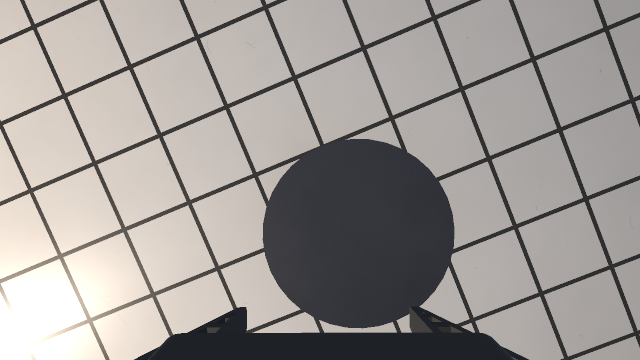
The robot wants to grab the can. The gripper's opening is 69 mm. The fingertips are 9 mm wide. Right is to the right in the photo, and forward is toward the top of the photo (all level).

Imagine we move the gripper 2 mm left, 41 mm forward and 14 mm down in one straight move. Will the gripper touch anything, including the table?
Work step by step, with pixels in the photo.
Path of the gripper's tip: (327, 317) to (323, 214)
Height above the table: 42 mm to 28 mm
After 23 mm, a finger hits the can at (411, 269).
Answer: Yes.

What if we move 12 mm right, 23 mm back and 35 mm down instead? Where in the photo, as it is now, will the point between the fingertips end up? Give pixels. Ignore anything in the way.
(350, 323)

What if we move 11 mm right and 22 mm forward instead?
(353, 267)

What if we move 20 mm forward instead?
(327, 270)

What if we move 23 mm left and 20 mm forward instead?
(274, 269)
